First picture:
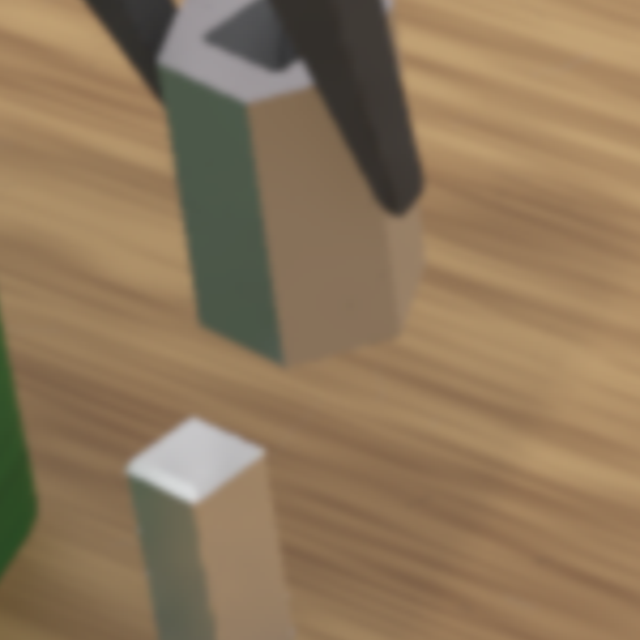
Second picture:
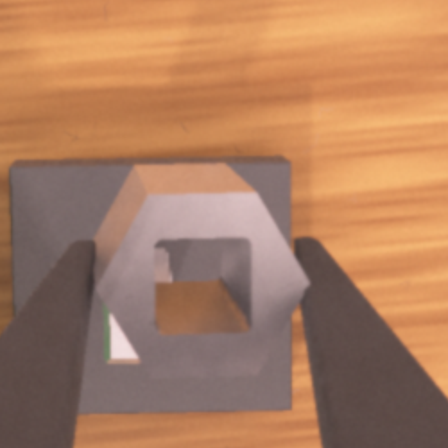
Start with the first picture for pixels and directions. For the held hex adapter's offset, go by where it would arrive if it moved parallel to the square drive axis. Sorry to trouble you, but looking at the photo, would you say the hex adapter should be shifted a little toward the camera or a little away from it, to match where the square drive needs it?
toward
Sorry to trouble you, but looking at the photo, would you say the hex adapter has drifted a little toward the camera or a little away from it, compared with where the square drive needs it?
away
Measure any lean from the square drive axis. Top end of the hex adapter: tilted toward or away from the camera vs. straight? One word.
toward
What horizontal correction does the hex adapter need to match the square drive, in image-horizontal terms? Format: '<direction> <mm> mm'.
left 13 mm
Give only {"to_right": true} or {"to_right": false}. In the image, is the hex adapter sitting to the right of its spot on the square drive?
{"to_right": true}
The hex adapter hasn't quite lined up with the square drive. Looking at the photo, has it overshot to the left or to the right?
It has overshot to the right.
